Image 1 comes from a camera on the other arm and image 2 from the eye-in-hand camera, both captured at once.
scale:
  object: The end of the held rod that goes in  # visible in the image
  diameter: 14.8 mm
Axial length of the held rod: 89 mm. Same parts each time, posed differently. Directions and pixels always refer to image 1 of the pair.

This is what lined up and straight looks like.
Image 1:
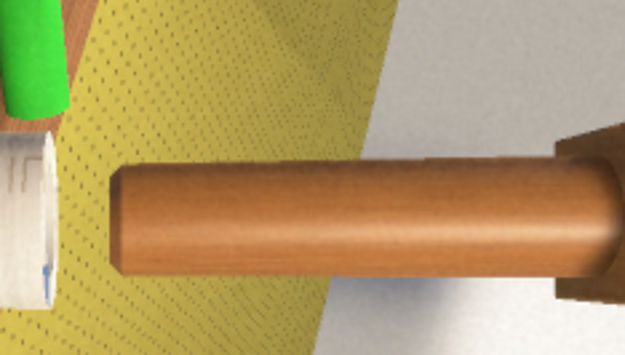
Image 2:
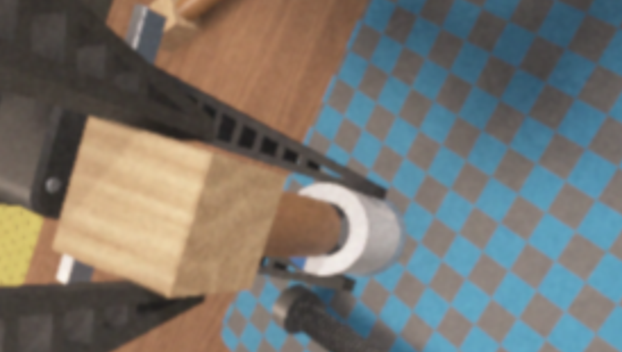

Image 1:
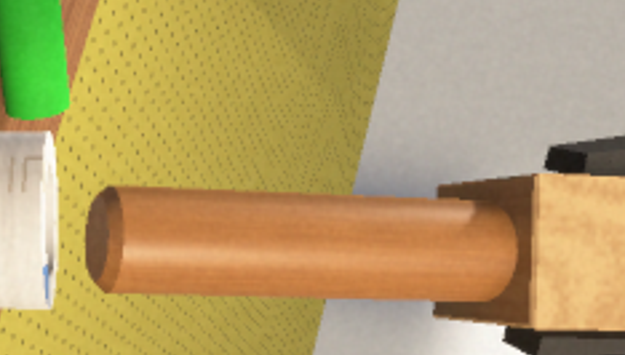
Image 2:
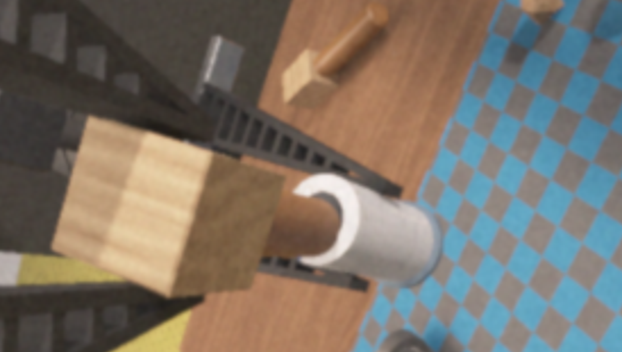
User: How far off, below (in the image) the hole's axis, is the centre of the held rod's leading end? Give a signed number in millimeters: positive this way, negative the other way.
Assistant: 2.5
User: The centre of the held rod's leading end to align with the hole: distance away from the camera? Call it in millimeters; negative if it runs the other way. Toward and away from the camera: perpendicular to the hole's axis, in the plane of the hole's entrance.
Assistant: -3.3
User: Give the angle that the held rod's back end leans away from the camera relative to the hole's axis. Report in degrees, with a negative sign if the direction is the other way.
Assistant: 18

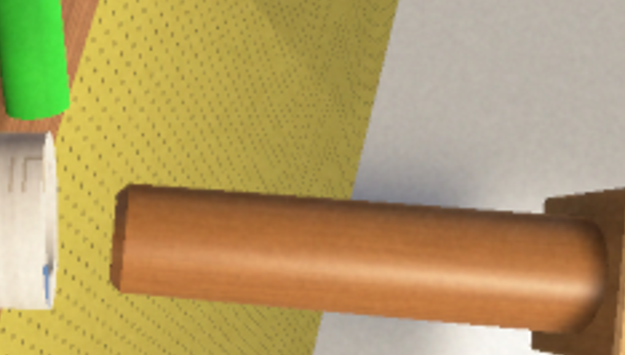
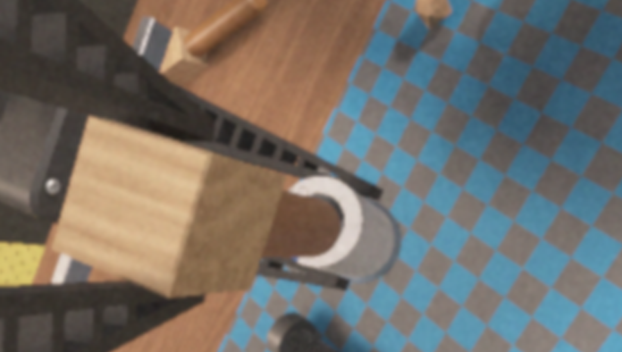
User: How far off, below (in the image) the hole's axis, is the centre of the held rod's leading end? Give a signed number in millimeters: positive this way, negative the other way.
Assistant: 2.3
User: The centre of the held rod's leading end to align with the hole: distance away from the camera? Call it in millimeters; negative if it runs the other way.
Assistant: -2.3
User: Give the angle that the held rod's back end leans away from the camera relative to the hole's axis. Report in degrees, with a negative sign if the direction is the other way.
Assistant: 2

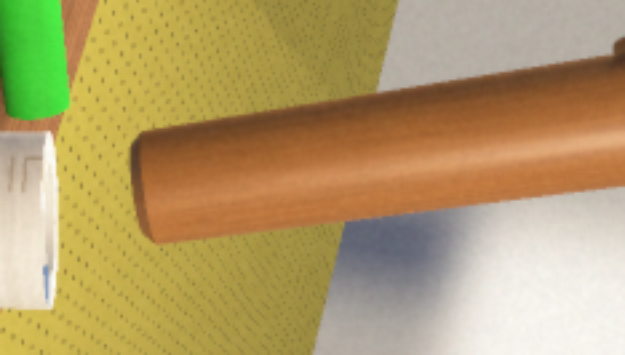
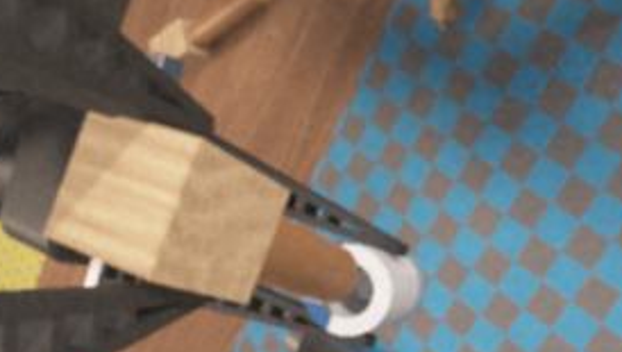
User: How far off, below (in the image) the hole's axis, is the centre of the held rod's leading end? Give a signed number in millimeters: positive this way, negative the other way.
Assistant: -3.9
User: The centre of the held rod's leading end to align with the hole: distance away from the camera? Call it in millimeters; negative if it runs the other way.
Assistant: 1.6
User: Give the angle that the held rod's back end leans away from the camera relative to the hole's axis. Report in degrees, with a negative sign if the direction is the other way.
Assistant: -7
